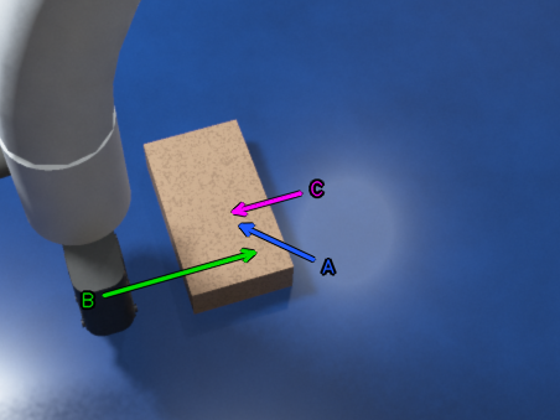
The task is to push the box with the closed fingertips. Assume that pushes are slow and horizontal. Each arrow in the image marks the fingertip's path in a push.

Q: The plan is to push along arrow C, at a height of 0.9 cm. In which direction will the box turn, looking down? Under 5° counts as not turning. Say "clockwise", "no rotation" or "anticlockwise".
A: no rotation
